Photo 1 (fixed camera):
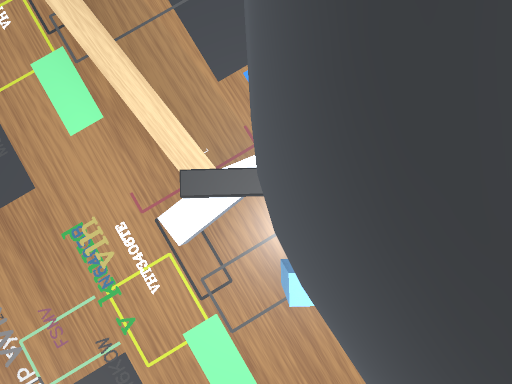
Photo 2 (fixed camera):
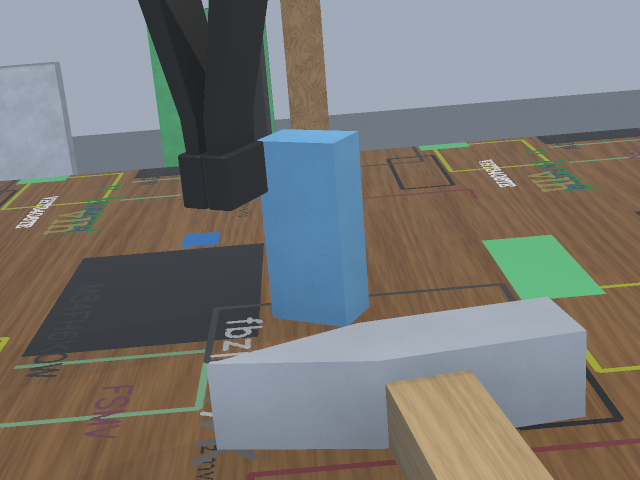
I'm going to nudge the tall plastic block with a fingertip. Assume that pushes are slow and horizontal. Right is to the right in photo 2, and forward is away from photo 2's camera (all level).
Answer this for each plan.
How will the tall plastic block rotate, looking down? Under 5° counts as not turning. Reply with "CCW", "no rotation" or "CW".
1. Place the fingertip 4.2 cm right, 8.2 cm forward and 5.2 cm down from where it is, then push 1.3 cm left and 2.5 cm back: no rotation
